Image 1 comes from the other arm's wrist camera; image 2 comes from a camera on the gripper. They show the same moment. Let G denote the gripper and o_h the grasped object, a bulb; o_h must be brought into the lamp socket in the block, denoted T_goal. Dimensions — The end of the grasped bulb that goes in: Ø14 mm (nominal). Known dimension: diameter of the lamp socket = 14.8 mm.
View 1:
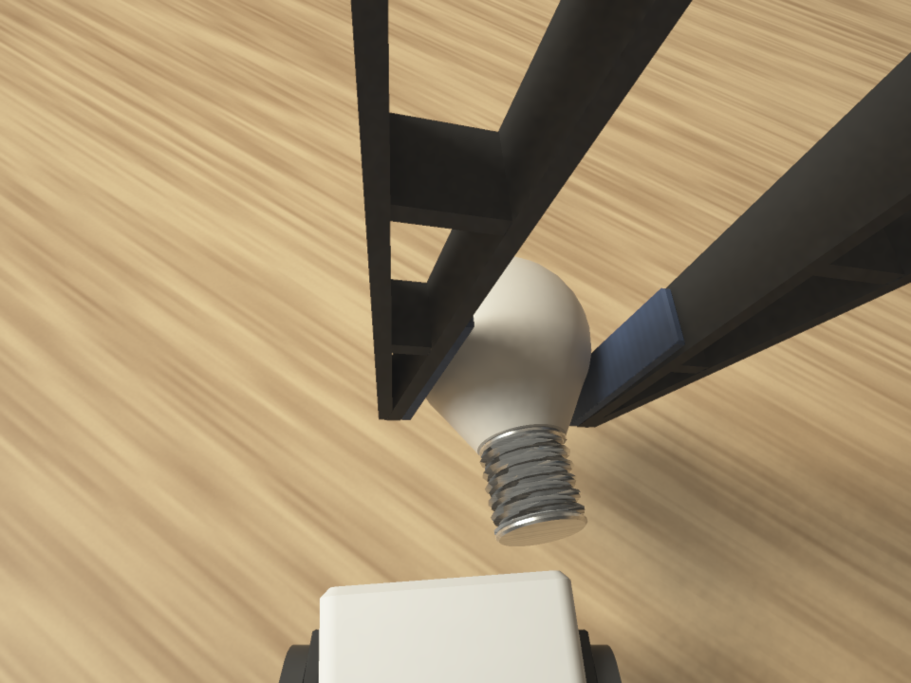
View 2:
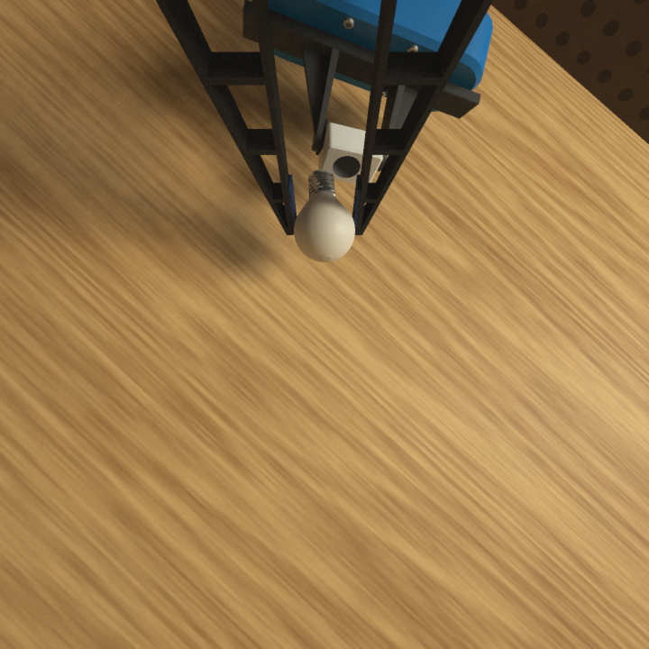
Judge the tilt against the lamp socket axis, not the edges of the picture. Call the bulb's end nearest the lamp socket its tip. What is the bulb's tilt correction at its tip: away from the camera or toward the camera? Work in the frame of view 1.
The tip needs 4° away from the camera.
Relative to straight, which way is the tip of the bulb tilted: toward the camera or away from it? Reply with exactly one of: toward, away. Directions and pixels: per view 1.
toward
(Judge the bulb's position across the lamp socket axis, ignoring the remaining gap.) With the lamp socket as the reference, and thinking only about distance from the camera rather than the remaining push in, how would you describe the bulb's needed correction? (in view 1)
Closer to the camera
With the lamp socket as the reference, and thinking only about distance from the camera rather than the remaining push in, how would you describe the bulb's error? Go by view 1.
Further from the camera than the target
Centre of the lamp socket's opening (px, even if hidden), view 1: [457, 587]
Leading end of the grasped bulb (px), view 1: [542, 533]
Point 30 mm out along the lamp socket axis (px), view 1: [442, 380]
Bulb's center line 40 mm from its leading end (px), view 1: [490, 306]
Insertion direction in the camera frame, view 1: [0.08, 0.89, -0.45]
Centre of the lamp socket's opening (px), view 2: [346, 167]
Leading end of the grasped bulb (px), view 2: [321, 178]
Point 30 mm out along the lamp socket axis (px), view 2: [347, 213]
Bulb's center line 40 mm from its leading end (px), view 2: [325, 246]
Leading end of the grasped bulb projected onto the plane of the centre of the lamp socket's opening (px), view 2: [321, 168]
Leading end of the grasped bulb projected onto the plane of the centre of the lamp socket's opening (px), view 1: [549, 584]
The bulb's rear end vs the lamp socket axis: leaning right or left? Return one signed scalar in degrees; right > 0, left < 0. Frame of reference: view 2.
3
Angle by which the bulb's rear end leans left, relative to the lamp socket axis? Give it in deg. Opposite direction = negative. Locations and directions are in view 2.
-3
